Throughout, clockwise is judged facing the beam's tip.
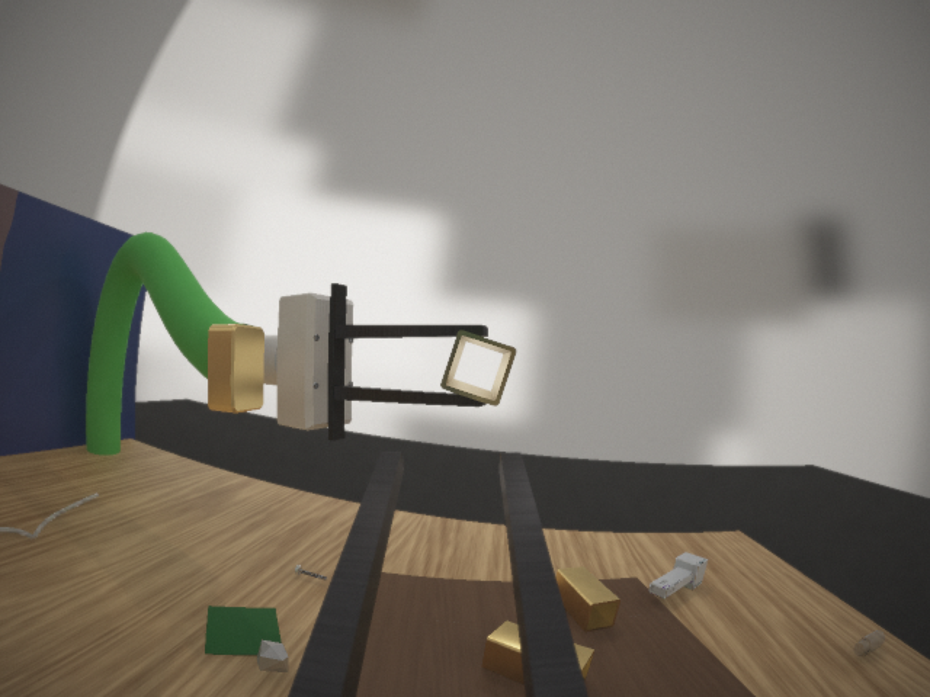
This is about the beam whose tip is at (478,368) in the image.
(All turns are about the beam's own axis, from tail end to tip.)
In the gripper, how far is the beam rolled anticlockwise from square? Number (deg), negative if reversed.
-17
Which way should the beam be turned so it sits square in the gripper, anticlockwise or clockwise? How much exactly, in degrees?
17° anticlockwise
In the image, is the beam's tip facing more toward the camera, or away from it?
toward
